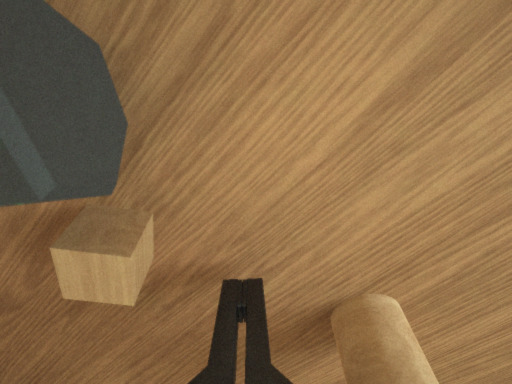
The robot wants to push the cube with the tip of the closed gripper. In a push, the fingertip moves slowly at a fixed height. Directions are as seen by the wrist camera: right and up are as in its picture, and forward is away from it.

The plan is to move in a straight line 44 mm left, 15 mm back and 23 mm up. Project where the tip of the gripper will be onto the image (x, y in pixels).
[135, 243]

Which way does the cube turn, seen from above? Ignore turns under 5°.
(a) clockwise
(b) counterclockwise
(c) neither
b

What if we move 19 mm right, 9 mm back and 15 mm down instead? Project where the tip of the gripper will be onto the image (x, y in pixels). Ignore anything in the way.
[286, 329]
